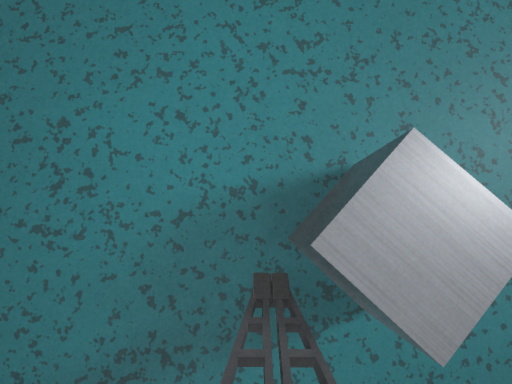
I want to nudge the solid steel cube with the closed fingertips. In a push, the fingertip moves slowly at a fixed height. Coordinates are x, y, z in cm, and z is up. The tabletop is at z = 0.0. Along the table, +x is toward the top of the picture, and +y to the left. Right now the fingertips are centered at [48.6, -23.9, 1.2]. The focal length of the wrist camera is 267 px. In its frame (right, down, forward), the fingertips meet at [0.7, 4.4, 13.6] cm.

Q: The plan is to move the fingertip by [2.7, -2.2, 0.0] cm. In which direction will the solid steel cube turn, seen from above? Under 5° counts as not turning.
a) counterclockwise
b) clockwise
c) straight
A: b

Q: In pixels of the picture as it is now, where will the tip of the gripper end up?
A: [311, 223]

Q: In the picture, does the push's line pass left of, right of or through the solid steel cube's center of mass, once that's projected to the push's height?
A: Left of it

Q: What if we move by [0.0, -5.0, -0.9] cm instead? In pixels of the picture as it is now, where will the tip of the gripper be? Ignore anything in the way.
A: [359, 273]

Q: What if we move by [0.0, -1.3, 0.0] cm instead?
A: [296, 277]

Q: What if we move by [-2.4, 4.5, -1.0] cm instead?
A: [184, 320]
